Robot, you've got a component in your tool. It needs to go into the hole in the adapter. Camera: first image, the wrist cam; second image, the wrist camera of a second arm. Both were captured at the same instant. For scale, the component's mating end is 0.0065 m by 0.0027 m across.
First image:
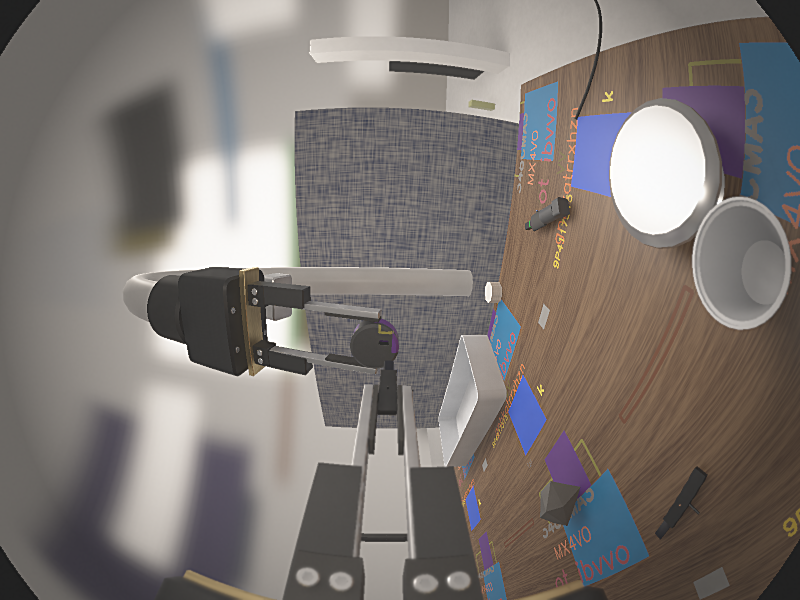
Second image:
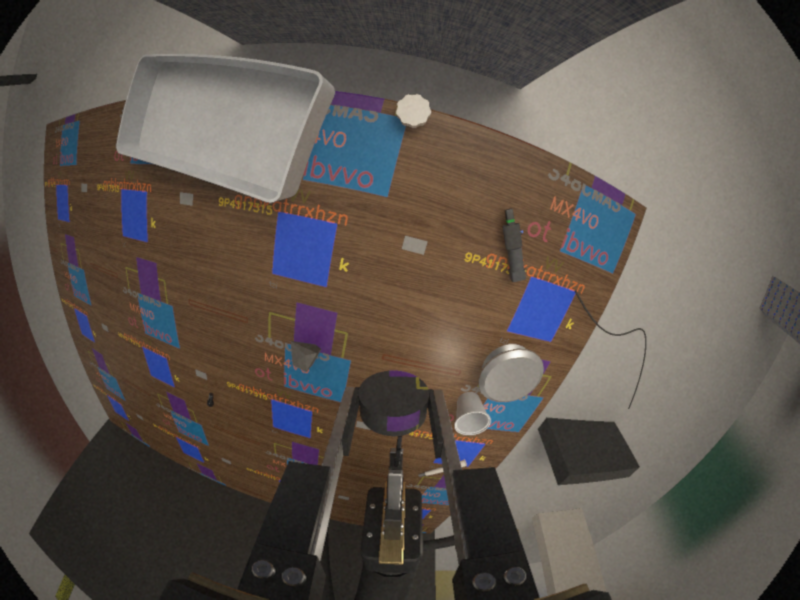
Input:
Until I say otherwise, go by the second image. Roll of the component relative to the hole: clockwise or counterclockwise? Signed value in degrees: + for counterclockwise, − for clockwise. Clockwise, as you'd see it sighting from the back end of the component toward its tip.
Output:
1.7
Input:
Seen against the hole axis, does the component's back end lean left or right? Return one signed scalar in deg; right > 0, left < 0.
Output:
-2.3
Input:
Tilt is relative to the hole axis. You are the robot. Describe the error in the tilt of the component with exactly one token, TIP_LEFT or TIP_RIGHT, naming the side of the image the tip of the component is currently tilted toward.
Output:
TIP_RIGHT
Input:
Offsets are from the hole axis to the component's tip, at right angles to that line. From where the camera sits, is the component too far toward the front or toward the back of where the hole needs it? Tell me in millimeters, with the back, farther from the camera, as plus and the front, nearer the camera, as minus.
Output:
+4.4 mm
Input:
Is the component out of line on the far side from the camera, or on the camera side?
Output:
On the far side from the camera, 4.4 mm.
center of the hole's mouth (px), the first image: [383, 342]
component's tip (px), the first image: [389, 362]
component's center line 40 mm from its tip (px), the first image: [387, 401]
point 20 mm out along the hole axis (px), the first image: [382, 354]
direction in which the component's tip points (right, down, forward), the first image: [-0.01, -0.30, 0.96]
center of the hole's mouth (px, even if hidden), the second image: [402, 405]
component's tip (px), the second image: [400, 433]
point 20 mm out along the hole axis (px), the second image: [400, 428]
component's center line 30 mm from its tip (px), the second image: [397, 460]
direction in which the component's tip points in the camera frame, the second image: [0.07, -0.91, -0.40]
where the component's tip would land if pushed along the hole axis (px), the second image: [402, 400]
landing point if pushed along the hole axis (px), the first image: [389, 343]
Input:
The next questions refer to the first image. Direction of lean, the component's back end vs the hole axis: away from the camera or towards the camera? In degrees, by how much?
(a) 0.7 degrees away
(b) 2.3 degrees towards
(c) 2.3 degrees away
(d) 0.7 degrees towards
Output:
c
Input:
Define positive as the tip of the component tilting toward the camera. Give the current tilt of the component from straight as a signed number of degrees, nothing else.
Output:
2.3
